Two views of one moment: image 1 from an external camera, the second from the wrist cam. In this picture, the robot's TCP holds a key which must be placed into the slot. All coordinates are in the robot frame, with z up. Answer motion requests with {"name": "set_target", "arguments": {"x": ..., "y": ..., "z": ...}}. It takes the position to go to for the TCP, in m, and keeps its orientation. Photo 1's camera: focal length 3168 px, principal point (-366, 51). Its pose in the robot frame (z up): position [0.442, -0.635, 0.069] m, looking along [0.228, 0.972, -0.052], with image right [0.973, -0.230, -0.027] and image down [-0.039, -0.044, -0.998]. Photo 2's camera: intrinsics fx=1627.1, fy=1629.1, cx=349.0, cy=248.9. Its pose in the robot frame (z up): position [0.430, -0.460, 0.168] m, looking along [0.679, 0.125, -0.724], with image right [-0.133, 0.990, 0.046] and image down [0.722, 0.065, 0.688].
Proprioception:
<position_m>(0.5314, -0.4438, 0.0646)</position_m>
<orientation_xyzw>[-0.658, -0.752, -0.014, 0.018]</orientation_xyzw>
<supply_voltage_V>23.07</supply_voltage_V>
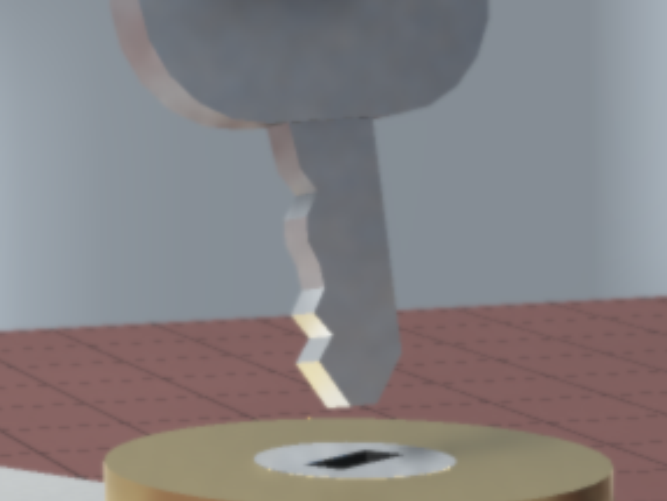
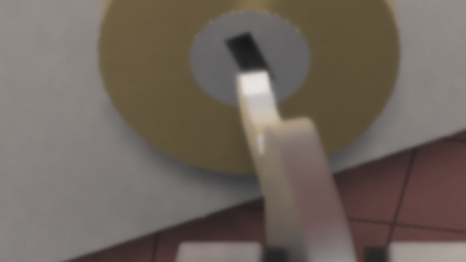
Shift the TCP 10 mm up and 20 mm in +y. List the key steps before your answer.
Now at (0.5314, -0.4438, 0.0646)
Move by (0.0000, 0.0200, 0.0100)
x: 0.5314 + 0.0000 = 0.5314
y: -0.4438 + 0.0200 = -0.4238
z: 0.0646 + 0.0100 = 0.0746
=> {"name": "set_target", "arguments": {"x": 0.5314, "y": -0.4238, "z": 0.0746}}
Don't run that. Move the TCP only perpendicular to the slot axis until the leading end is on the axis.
{"name": "set_target", "arguments": {"x": 0.5315, "y": -0.4437, "z": 0.0646}}
